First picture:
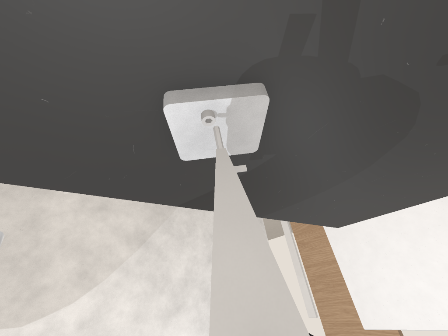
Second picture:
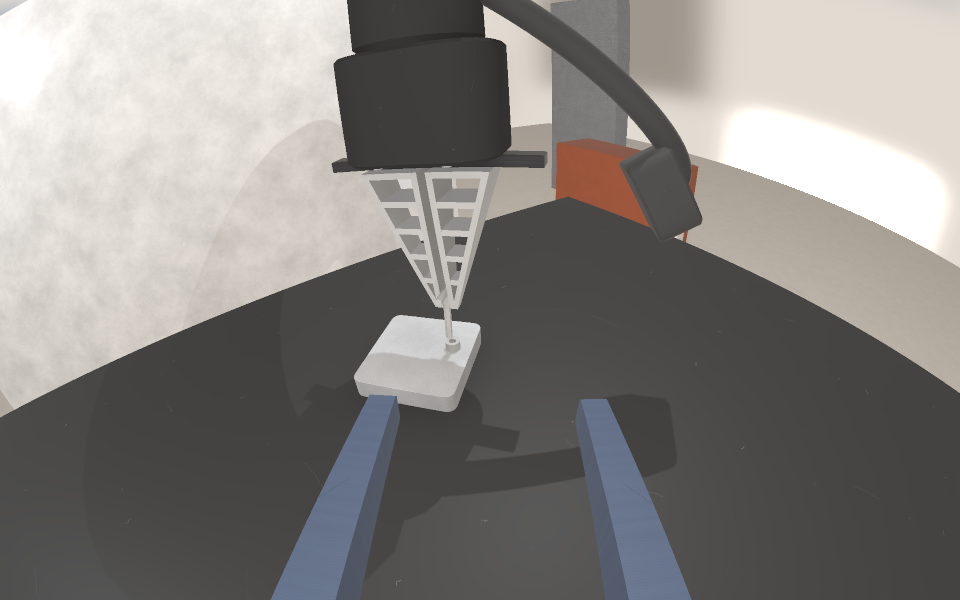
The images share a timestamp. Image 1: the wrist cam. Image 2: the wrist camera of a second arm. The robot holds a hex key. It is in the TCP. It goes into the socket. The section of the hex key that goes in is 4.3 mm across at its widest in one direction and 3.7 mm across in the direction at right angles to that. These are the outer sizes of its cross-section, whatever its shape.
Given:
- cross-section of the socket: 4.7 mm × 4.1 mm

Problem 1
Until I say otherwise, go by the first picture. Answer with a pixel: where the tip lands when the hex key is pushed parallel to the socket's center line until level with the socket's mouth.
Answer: (215, 120)
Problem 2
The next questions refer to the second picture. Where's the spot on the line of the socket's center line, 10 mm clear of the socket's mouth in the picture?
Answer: (451, 327)
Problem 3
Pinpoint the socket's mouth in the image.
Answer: (452, 340)
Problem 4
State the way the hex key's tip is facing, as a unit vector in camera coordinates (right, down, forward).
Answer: [0.01, 0.82, 0.58]
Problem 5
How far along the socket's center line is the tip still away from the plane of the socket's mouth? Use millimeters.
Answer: 6 mm
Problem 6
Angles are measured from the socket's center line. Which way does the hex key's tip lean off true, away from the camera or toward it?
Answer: Away
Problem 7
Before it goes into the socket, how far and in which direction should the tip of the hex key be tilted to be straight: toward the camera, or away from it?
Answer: 2° toward the camera
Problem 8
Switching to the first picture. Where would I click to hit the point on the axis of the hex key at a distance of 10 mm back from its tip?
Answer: (218, 138)
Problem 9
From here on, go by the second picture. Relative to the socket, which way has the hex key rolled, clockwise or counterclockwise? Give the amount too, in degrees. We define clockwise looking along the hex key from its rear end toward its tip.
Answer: Hard to tell from this view: somewhere between 31 deg clockwise and 7 deg counterclockwise. A closer look or another angle would help.
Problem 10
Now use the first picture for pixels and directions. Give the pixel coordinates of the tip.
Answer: (216, 127)
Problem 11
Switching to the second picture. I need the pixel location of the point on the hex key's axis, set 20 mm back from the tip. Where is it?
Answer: (447, 311)
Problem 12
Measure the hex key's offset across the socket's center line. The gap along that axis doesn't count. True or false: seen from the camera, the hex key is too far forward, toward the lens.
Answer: True
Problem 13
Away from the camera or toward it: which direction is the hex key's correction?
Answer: Away from the camera.
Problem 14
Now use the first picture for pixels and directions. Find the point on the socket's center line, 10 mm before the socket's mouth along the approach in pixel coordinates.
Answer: (210, 132)
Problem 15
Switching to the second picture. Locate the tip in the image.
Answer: (449, 336)
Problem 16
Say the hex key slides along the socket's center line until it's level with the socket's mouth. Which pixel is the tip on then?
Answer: (450, 344)
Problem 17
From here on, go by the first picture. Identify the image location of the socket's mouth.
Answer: (208, 121)
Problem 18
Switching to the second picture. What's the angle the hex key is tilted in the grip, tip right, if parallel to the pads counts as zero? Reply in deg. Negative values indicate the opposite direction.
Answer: -4
